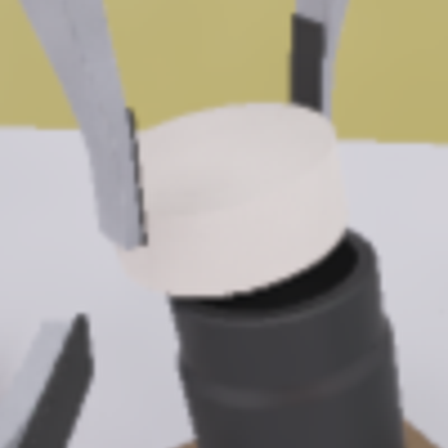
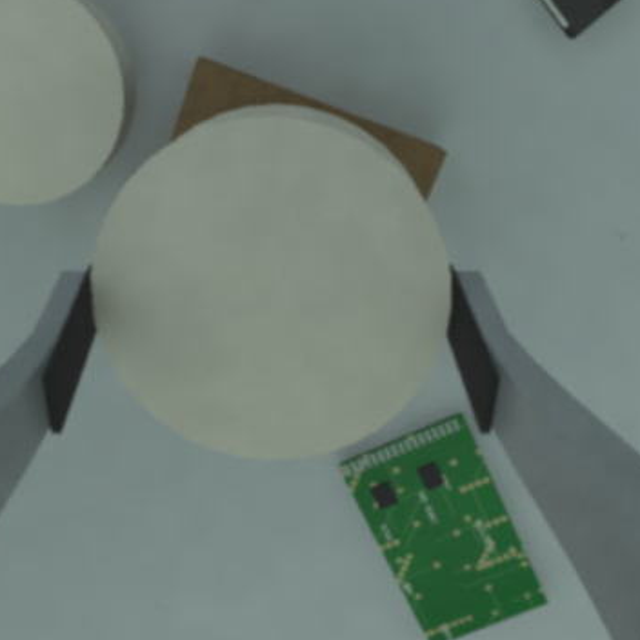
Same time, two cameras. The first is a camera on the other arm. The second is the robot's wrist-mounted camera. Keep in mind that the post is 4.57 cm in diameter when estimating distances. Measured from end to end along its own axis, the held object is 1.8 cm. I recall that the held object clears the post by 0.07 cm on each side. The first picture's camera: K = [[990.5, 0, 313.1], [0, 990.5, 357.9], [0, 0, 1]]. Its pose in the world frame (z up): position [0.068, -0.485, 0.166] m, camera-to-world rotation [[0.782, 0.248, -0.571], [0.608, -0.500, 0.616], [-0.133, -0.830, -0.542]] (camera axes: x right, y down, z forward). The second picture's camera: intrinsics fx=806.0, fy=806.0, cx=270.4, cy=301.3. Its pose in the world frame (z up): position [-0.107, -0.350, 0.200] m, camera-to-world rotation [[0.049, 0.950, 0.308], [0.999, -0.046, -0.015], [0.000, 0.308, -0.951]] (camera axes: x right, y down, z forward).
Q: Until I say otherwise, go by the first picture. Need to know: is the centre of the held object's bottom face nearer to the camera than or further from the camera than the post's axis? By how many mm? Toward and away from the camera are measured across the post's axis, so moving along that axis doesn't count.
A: 6 mm further
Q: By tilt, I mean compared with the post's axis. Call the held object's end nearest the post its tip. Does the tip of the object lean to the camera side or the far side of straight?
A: It leans to the far side, by 3°.
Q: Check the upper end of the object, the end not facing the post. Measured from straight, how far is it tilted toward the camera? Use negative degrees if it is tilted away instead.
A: 3°
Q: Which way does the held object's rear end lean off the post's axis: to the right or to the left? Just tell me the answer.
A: Left
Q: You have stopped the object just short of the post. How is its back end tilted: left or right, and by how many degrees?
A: Left, 2°
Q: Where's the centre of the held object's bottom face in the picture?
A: (233, 232)
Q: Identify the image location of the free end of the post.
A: (270, 266)
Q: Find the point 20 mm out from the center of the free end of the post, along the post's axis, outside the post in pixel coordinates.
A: (255, 178)
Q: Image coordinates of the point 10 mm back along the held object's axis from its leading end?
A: (223, 190)
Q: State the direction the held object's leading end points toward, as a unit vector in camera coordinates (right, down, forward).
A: [0.17, 0.79, 0.59]
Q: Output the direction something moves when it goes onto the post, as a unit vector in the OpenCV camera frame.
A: [0.13, 0.83, 0.54]
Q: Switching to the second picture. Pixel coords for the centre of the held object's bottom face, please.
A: (276, 264)
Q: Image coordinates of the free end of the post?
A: (281, 303)
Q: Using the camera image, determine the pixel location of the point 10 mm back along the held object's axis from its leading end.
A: (272, 283)
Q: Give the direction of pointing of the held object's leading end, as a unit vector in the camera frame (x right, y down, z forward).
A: [0.07, -0.32, 0.95]
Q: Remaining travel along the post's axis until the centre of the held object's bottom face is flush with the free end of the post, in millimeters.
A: 7 mm
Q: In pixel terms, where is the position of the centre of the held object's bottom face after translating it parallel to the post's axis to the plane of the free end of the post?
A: (276, 254)
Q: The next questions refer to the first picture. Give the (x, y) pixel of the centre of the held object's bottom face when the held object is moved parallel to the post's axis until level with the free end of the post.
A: (239, 259)
